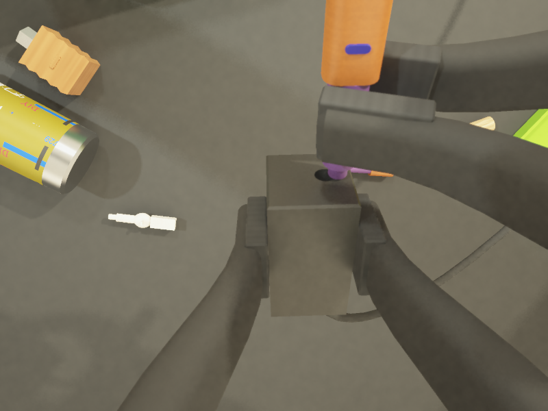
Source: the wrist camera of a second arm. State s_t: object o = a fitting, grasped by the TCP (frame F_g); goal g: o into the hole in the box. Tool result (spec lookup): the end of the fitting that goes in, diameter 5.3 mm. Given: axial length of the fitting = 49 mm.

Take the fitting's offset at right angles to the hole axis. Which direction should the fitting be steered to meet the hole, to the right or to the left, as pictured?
It should be steered to the left.
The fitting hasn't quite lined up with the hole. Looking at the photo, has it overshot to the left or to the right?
It has overshot to the right.
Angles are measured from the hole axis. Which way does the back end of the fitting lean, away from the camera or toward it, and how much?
Toward the camera, 7.8 degrees.
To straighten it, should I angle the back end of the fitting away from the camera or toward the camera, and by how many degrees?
Away from the camera, 7.8 degrees
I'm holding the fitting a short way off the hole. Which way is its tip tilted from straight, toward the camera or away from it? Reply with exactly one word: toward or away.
away
